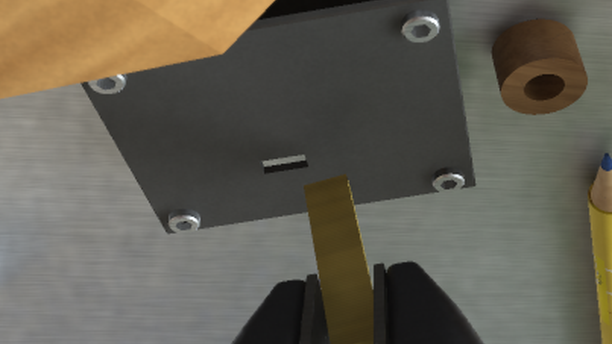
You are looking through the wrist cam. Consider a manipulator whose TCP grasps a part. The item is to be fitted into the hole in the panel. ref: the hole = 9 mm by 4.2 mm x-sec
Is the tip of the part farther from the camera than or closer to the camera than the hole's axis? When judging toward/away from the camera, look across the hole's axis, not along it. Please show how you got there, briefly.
Leading end at [326, 185], hole at [284, 164]
Gap along the axis ≈ 7.3 mm
Pushed straight in, it lands at [325, 154]
Its miss has a component of 8.1 px closer to the camera
Scale that way ≈ 3.03 px/mm
Offset = 8.1 / 3.03 = 2.7 mm
=> Closer
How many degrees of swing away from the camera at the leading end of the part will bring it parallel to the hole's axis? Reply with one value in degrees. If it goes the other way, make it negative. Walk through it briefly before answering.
If it were straight, the part would be seen about 56° from end-on
It's seen about 47° from end-on
Its tail end leans 56 - 47 = 9° closer to the camera, so its leading end points farther from the camera
=> -9
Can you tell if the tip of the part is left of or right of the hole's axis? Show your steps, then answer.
Leading end at [326, 185], hole at [284, 164]
Gap along the axis ≈ 7.3 mm
Pushed straight in, it lands at [325, 154]
Its miss has a component of 41.3 px right
Scale that way ≈ 5.1 px/mm
Offset = 41.3 / 5.1 = 8.1 mm
=> Right
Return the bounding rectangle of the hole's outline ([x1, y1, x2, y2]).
[259, 154, 308, 173]
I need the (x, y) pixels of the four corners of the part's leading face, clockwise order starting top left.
[303, 185], [346, 173], [349, 186], [307, 198]
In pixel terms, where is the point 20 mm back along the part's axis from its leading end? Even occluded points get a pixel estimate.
[343, 271]
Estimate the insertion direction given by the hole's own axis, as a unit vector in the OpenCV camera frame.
[-0.07, -0.66, 0.75]
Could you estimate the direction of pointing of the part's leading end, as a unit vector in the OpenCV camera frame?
[-0.17, -0.53, 0.83]
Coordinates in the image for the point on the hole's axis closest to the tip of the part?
[284, 196]
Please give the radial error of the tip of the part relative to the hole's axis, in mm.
8.5
